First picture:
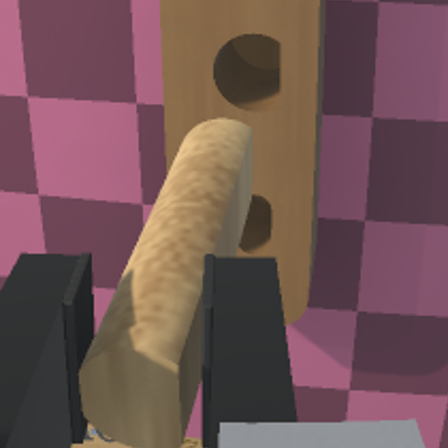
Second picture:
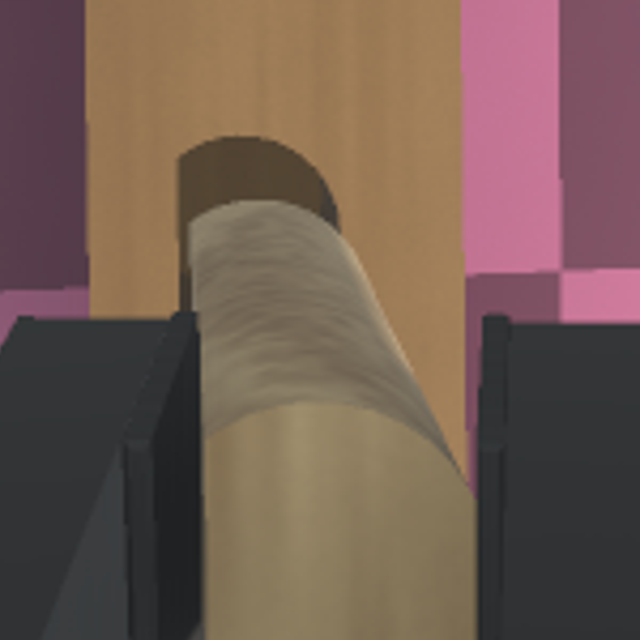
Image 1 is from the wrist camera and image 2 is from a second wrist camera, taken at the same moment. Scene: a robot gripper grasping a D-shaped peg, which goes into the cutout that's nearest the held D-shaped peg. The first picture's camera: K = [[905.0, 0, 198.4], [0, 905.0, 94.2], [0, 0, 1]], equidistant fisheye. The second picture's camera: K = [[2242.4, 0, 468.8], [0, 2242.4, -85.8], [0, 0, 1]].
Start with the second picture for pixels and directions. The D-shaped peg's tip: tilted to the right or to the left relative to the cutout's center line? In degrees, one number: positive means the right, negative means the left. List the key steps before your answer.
Tip at [257, 313]
50 mm back along its center line: [287, 465]
If it were straight, that would be at [288, 465]
The difference has a component of 0.6 px to the left
At about 15.41 px/mm, that's 0.6 / 15.41 = 0.0 mm
Its rear end leans asin(0.0 / 50) = 0° that way
So: 0

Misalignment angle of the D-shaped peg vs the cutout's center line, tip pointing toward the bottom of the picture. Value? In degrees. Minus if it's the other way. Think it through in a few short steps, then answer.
Tip at [257, 313]
50 mm back along its center line: [287, 465]
If it were straight, that would be at [288, 465]
The difference has a component of 0.4 px toward the top of the picture
At about 15.28 px/mm, that's 0.4 / 15.28 = 0.0 mm
Its rear end leans asin(0.0 / 50) = 0° that way
So: 0

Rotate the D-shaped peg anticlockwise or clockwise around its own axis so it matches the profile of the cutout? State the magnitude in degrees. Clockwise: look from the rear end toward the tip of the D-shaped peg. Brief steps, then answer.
Across its tip, its midline runs from [166, 316] to [346, 309]
Matched to the cutout, that would run from [166, 316] to [346, 309]
So it's rolled about 0°
So: 0 degrees
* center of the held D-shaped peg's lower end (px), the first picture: [225, 161]
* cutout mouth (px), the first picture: [254, 73]
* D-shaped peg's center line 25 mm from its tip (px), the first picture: [204, 223]
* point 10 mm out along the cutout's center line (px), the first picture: [249, 88]
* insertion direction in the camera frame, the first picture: [0.19, -0.40, 0.90]
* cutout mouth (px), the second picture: [239, 236]
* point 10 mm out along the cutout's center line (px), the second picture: [243, 252]
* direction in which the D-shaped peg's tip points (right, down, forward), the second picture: [-0.13, -0.02, 0.99]
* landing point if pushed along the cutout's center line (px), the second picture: [239, 227]
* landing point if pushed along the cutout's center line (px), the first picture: [254, 76]
